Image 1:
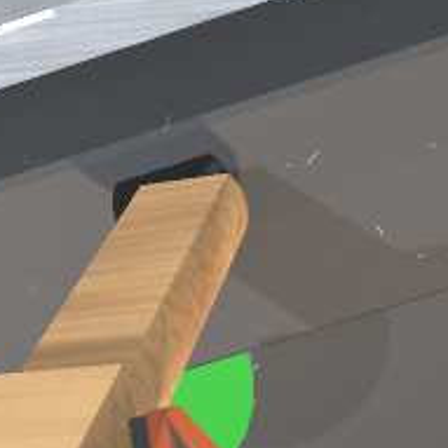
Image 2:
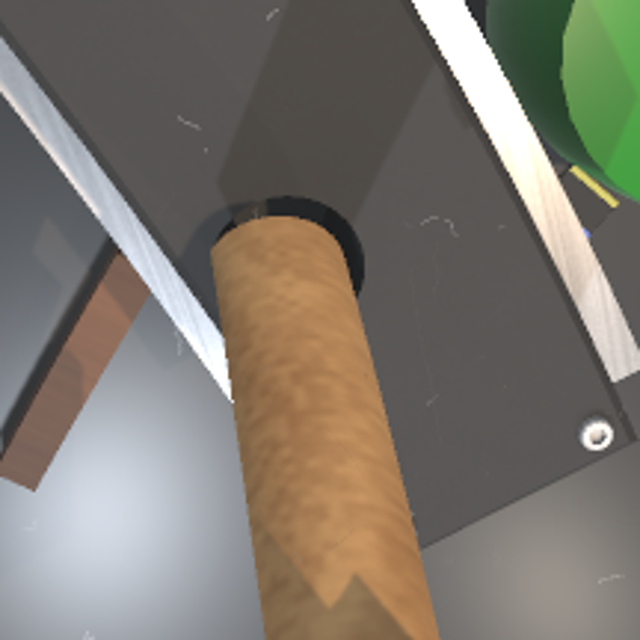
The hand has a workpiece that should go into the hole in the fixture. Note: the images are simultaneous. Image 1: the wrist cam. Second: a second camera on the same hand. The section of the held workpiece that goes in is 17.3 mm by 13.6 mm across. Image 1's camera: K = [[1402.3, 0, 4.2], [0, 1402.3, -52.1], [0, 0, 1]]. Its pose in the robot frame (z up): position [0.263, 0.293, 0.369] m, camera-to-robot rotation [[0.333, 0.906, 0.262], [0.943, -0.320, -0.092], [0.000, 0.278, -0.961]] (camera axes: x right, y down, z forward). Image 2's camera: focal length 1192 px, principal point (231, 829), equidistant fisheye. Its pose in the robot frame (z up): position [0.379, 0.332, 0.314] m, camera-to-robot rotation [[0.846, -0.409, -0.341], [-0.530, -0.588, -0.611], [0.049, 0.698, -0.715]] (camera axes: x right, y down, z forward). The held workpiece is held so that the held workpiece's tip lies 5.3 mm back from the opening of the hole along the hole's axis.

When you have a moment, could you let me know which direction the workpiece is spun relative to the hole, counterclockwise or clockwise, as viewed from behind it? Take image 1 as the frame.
Clockwise
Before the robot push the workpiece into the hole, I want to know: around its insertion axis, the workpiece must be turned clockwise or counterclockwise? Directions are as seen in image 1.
Counterclockwise
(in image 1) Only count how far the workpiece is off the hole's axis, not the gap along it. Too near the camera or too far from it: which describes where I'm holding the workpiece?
Too near the camera.
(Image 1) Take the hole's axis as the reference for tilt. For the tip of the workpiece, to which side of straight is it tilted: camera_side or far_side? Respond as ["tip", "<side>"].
["tip", "far_side"]
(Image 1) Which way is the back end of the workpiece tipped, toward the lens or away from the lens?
Toward the lens
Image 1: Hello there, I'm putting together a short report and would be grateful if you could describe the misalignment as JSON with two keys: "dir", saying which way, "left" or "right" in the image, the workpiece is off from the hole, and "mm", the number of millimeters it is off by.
{"dir": "right", "mm": 2.7}
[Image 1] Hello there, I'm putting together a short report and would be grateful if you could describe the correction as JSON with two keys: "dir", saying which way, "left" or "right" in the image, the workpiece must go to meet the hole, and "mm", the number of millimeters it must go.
{"dir": "left", "mm": 2.7}
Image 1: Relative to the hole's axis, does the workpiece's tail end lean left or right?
Left
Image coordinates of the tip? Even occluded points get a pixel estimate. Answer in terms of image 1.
(193, 206)
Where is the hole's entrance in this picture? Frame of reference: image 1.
(174, 201)
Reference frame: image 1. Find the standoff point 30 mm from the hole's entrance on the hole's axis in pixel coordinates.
(199, 299)
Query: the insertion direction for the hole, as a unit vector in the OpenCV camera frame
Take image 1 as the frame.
[0.00, -0.28, 0.96]
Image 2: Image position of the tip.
(273, 268)
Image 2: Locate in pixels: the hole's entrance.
(287, 269)
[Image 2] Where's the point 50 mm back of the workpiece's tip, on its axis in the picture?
(334, 586)
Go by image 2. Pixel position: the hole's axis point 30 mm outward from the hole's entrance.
(313, 353)
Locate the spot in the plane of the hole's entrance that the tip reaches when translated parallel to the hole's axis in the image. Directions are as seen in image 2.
(270, 256)
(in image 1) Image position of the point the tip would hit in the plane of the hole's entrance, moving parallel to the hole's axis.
(189, 191)
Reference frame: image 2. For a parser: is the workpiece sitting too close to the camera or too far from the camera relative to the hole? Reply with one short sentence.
It is too close to the camera.
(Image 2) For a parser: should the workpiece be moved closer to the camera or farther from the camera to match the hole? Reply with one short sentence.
It should be moved farther from the camera.
